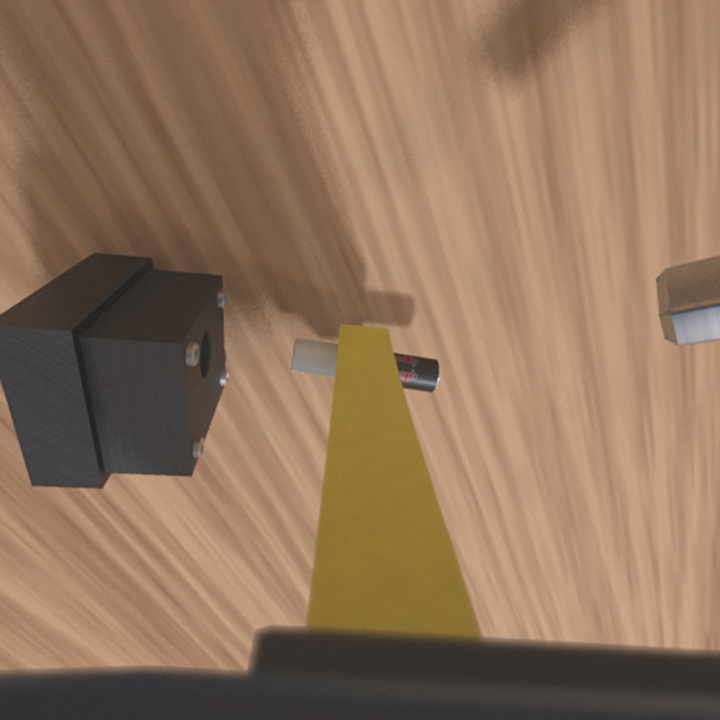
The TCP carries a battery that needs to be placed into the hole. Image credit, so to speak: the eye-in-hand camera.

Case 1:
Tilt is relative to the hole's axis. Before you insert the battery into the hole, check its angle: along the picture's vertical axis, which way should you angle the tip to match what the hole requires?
Down
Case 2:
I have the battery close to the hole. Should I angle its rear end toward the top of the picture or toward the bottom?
Top
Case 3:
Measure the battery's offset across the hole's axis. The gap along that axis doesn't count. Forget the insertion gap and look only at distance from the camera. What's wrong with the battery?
Too far from the camera.
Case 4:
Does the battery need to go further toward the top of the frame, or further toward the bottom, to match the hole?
Further toward the bottom
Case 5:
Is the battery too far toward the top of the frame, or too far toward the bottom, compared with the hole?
Too far toward the top
